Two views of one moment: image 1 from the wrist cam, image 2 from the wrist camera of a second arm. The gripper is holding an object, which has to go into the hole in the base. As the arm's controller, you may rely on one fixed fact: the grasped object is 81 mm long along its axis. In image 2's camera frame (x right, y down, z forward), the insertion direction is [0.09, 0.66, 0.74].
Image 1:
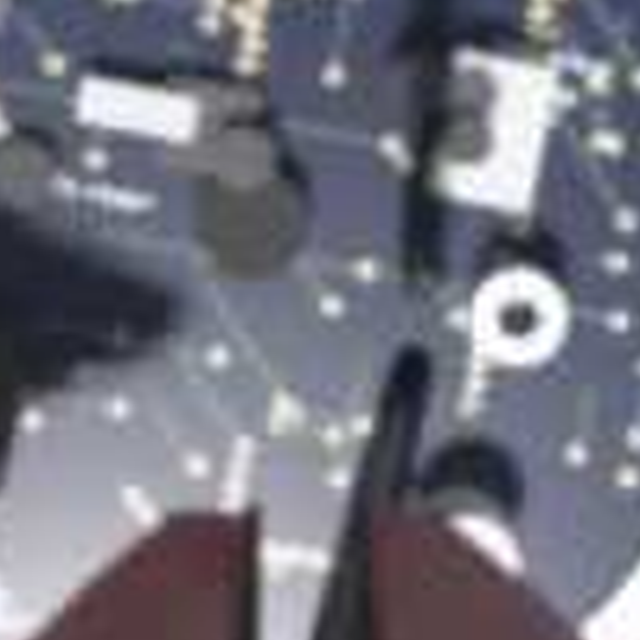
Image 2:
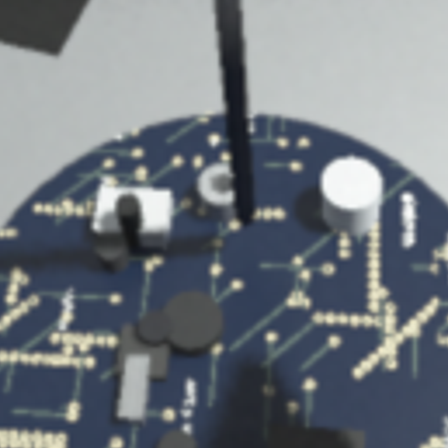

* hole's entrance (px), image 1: (518, 318)
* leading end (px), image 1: (413, 363)
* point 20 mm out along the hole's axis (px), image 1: (545, 390)
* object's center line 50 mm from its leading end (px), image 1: (351, 606)
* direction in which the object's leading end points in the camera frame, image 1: [0.10, -0.12, 0.99]
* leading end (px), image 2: (245, 216)
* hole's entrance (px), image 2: (221, 183)
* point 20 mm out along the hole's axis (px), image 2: (211, 94)
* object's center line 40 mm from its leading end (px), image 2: (231, 43)
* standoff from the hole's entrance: 2.8 mm
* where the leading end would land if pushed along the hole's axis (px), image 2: (246, 227)
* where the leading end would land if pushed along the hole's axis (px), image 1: (411, 354)

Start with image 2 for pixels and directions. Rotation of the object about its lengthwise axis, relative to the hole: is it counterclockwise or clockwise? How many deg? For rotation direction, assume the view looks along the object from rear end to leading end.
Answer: Hard to tell from this view: probably between 10° clockwise and 23° counterclockwise. A closer look or another angle would help.

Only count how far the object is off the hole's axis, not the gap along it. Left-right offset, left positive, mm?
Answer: -2.7 mm

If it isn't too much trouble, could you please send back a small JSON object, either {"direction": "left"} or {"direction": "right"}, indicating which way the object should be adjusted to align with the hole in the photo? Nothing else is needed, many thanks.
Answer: {"direction": "left"}

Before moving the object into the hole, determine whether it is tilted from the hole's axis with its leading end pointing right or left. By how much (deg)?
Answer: 0°

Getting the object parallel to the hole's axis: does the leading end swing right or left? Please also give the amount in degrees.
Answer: 0°

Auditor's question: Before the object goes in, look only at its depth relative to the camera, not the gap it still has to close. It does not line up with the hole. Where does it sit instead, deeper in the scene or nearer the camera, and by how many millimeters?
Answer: Nearer the camera, 7.0 mm

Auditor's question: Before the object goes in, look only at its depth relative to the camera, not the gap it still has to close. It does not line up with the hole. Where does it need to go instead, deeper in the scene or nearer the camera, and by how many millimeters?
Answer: Deeper in the scene, 7.0 mm

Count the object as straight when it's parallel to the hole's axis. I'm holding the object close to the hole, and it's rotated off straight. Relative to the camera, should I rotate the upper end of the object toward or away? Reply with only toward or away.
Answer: away

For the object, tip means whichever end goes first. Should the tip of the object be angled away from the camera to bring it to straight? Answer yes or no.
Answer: no

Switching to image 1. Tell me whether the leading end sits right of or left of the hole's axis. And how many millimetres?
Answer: left, 7.1 mm
